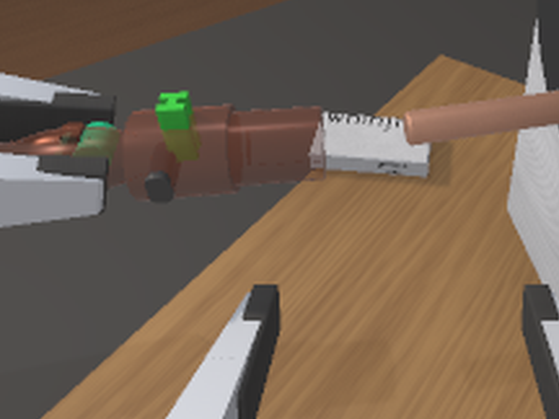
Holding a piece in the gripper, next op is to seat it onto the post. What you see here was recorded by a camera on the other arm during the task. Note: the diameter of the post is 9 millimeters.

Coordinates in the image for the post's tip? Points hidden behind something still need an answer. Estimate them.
[406, 128]

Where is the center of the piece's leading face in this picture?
[323, 142]

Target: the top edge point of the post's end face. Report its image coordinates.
[404, 114]

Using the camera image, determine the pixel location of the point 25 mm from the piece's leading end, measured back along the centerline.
[227, 149]

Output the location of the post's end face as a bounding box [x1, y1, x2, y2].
[403, 114, 409, 143]

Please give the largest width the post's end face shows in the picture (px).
29

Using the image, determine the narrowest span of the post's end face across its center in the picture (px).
5

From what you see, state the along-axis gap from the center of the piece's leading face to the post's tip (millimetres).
20.9

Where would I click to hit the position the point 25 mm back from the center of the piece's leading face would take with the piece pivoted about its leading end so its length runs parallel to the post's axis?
[226, 156]

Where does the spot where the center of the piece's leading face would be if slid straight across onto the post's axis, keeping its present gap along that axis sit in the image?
[325, 140]

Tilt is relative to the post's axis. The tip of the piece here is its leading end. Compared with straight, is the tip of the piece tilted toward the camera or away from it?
The tip is tilted 5° toward the camera.

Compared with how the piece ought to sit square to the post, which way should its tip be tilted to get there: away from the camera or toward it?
Away from the camera

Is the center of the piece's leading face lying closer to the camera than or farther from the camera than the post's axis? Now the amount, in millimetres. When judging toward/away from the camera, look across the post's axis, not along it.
Can't tell exactly from this view: probably between 6.0 mm farther and 21.0 mm farther. I'd look again from closer, or from another side.

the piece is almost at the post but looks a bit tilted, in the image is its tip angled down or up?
its tip is angled down.

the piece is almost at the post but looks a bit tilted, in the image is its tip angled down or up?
its tip is angled down.
